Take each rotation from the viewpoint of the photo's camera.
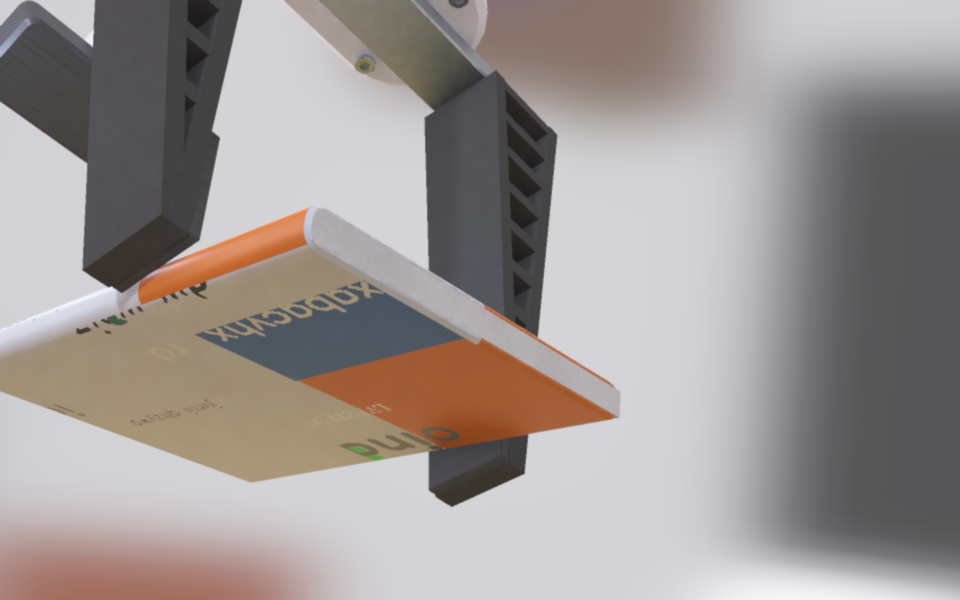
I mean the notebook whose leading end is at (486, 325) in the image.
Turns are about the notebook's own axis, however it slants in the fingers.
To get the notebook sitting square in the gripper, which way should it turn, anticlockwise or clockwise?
Clockwise
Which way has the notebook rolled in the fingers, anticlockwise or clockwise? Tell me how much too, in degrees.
Anticlockwise, 8°
